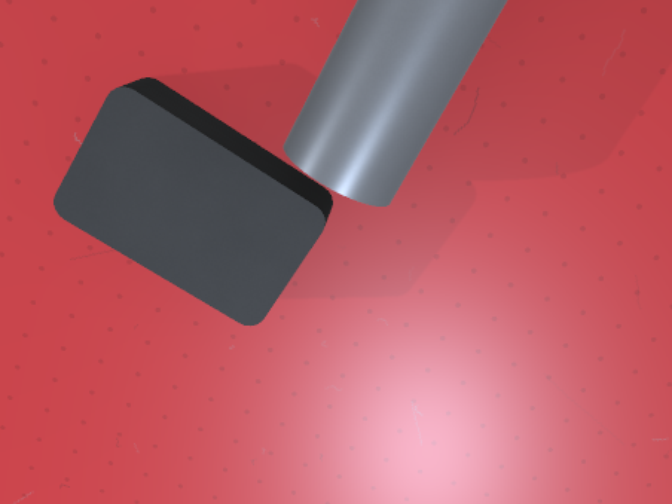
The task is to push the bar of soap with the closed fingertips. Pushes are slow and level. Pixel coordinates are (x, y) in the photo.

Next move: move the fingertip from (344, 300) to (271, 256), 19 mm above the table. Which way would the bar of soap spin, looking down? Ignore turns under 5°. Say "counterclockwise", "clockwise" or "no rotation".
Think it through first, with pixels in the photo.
In the photo, it goes mostly left.
The center of mass is at (199, 203). Projected to the push's height, it's at (193, 209).
The push's line passes through the center of mass.
Pushing left, through the center of mass, slides it with almost no turn.
Answer: no rotation
